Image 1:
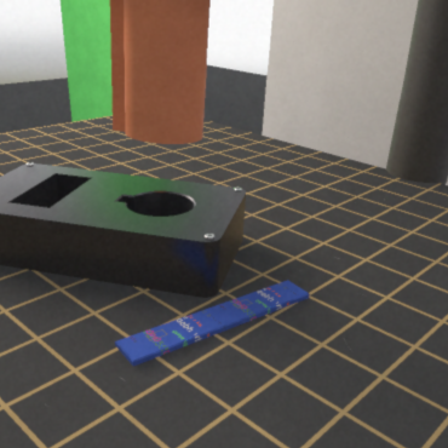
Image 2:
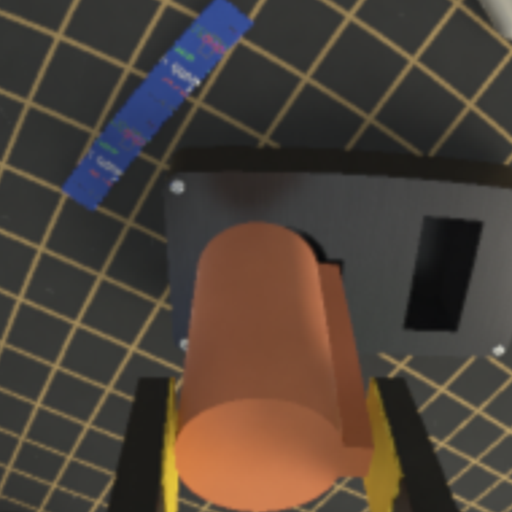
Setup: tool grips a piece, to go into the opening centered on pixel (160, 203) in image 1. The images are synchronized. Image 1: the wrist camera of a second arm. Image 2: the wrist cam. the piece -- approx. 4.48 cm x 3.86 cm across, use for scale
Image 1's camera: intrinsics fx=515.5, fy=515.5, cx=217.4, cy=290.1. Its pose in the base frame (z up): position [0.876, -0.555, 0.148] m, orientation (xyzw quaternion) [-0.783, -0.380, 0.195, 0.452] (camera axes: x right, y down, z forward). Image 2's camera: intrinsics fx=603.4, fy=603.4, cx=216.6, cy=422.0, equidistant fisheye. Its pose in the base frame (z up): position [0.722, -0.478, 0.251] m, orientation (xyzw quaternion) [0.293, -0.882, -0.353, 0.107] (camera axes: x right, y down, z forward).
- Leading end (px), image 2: (257, 275)
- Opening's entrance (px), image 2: (279, 271)

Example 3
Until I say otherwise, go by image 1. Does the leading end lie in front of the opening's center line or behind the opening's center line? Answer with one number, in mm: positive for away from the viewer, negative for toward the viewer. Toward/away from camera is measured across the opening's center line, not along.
-26.6

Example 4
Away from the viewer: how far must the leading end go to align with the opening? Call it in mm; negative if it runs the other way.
26.6
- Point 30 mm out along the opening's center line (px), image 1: (159, 152)
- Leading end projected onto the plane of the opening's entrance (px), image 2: (252, 217)
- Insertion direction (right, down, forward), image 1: [-0.04, 0.86, 0.52]

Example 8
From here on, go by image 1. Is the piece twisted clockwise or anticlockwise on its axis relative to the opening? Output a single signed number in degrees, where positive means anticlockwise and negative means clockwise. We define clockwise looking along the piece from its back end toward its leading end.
0
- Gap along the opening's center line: 46.9 mm

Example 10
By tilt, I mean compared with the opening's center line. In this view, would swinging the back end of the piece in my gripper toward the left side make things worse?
No

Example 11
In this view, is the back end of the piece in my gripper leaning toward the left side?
No
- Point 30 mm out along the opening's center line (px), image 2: (284, 311)
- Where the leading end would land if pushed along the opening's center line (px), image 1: (165, 221)

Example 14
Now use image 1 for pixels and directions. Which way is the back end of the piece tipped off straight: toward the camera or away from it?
The back end is tipped away from the camera.
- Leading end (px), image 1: (164, 134)
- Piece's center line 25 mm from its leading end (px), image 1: (165, 81)

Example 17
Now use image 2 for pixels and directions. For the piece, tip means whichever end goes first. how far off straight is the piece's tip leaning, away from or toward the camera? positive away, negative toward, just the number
-2°
